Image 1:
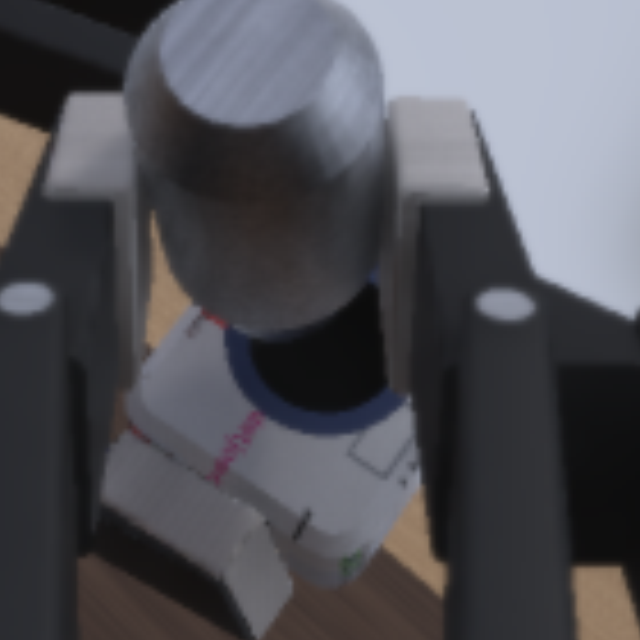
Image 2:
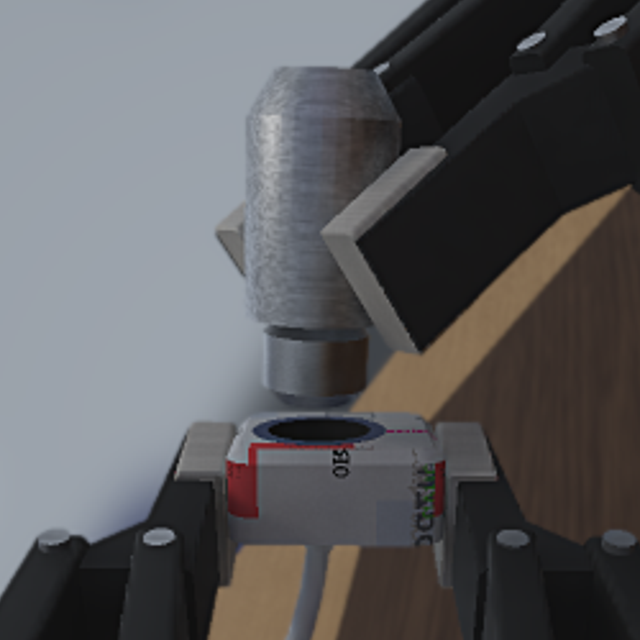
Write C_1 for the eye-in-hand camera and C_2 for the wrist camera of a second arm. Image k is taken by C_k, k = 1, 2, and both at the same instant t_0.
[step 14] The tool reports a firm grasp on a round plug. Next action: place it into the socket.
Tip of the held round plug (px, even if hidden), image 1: (279, 277)
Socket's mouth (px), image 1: (325, 338)
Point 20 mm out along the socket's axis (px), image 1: (332, 270)
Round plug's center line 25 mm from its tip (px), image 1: (266, 180)
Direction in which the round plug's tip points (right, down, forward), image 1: [0.07, 0.47, 0.88]
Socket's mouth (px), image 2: (319, 429)
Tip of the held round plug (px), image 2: (314, 398)
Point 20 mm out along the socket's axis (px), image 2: (319, 316)
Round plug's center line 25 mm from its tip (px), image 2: (319, 247)
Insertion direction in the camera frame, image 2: [0.00, 0.97, 0.25]
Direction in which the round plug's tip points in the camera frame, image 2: [-0.04, 0.95, 0.30]
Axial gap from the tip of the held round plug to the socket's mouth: 7 mm
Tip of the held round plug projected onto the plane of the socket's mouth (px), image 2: (314, 439)
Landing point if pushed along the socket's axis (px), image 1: (278, 300)
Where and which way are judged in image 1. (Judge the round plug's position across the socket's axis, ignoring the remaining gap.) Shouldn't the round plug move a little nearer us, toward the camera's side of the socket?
Yes
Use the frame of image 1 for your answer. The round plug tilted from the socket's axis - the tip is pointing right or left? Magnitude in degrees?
Right, 4°
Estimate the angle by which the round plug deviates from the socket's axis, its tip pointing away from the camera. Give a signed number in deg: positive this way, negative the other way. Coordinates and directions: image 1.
0
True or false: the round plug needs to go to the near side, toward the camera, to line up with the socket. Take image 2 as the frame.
False
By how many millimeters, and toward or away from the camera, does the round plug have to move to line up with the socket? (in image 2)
7 mm away from the camera.
